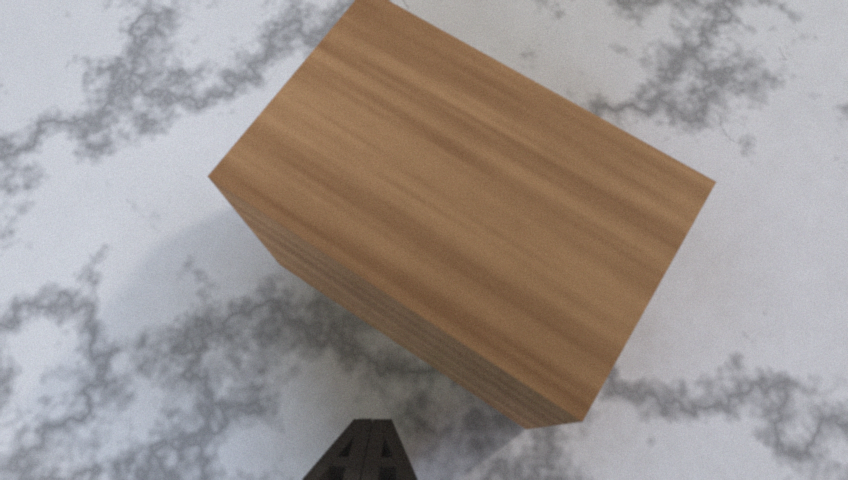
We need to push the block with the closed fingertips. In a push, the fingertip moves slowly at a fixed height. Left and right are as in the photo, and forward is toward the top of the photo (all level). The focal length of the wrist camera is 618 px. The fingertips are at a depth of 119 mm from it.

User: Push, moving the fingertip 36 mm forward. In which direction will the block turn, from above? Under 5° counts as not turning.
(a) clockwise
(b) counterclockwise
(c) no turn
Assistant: a
